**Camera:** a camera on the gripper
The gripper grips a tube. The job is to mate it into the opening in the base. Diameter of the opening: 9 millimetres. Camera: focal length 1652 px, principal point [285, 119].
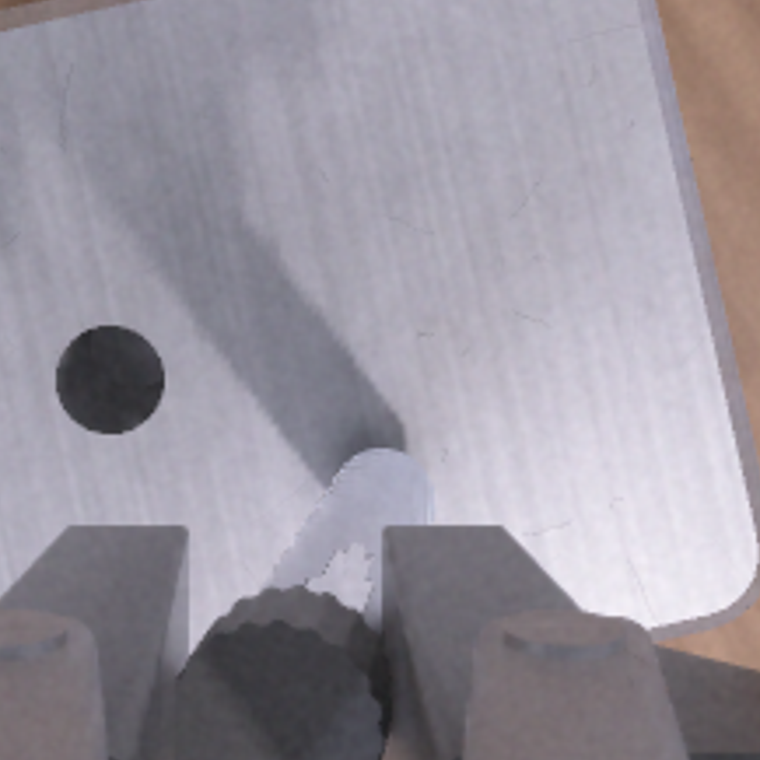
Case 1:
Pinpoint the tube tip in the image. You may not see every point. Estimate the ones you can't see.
[384, 499]

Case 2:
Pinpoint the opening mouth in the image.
[110, 380]

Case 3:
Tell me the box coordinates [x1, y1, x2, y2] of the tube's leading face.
[337, 451, 431, 547]

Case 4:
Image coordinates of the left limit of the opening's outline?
[55, 380]

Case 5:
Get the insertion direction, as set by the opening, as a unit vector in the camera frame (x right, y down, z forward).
[0.00, 0.00, 1.00]

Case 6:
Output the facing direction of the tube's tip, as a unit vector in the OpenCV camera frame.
[0.16, 0.02, 0.99]

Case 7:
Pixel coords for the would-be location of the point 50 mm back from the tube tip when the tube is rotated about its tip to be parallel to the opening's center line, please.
[445, 734]

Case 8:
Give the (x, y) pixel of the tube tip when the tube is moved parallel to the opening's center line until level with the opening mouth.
[381, 488]

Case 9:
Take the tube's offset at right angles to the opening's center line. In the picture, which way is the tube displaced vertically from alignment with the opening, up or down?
Down

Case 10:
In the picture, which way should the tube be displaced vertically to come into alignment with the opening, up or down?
Up

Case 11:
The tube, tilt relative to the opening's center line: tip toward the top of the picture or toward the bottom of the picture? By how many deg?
Down, 1°

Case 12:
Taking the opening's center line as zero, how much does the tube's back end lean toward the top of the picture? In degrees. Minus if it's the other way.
1

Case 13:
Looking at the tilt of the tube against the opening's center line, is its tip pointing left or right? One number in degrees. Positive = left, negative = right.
-9
